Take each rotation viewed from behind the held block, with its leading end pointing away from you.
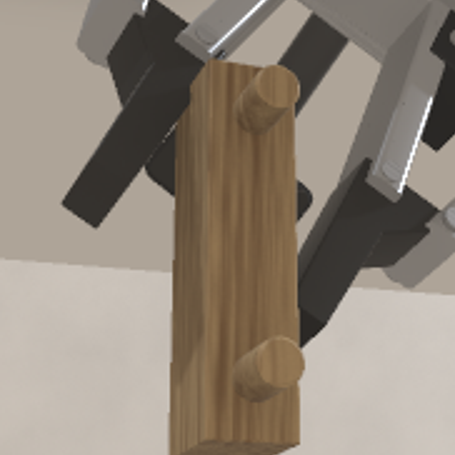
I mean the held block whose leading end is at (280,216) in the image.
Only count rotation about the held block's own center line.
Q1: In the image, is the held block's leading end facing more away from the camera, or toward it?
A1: toward

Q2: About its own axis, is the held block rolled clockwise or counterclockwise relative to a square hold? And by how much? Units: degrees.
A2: clockwise, 31.3°

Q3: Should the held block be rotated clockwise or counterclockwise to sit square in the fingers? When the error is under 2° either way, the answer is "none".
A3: counterclockwise
